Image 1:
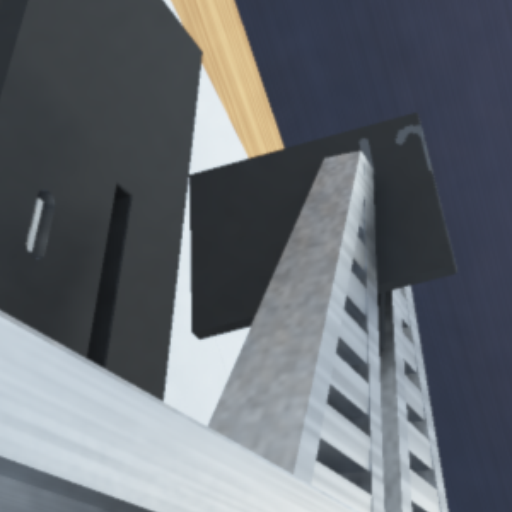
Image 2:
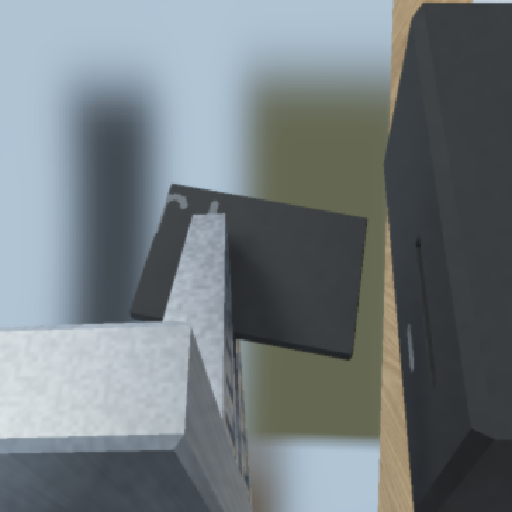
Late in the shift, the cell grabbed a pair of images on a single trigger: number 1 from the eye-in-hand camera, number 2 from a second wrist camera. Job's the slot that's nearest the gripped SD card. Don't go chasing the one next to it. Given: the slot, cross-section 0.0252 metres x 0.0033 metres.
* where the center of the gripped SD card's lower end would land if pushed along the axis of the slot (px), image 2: (426, 287)
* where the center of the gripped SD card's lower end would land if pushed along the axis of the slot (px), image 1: (124, 266)
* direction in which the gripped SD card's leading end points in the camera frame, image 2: [0.98, 0.18, -0.05]

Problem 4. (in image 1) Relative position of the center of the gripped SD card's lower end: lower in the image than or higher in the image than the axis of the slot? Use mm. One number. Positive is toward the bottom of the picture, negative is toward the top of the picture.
0

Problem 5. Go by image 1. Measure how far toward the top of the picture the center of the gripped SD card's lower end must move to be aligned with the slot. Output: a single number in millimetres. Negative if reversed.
0

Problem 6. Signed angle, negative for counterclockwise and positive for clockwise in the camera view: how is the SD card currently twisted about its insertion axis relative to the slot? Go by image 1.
1.9°
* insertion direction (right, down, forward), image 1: [-0.96, 0.20, 0.21]
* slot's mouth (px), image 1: (110, 273)
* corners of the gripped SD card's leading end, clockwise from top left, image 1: (188, 174), (195, 183), (198, 340), (190, 333)
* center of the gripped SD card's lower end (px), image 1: (192, 252)

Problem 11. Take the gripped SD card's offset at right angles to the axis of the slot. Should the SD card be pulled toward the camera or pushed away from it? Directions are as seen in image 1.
pulled

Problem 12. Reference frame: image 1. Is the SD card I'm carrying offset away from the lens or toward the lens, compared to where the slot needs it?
It's offset away from the lens.
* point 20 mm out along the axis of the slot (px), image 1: (256, 243)

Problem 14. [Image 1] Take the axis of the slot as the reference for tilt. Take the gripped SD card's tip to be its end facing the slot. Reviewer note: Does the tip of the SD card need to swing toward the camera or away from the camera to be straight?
The tip needs to swing 8.5° away from the camera.

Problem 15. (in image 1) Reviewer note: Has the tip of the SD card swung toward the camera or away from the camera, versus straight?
The tip has swung 8.5° toward the camera.

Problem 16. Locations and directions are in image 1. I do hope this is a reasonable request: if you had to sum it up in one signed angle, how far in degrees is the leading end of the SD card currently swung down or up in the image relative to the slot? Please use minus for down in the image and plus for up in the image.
-3.1°

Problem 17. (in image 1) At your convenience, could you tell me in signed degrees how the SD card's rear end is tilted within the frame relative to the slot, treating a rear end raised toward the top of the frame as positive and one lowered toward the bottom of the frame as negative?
+3.1°
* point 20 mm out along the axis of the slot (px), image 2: (291, 304)
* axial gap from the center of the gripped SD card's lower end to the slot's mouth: 10 mm
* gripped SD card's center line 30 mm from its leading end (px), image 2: (164, 249)
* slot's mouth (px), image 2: (424, 307)
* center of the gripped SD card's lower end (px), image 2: (359, 285)

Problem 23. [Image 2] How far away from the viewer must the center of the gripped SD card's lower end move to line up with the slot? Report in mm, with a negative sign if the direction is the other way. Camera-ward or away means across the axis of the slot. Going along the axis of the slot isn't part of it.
1
